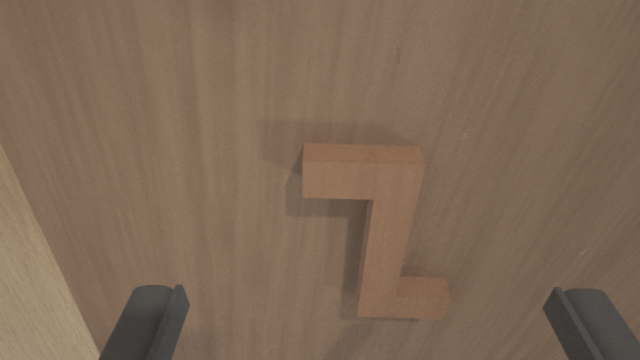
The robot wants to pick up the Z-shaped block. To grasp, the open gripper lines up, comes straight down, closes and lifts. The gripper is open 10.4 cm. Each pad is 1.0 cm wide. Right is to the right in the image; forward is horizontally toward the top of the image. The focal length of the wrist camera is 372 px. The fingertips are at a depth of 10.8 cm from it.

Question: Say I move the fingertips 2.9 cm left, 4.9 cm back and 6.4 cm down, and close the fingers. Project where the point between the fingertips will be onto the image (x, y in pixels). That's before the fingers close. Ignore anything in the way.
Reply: (291, 246)

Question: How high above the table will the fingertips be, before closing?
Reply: 0.9 cm

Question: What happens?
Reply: A finger hits the Z-shaped block on the way in.
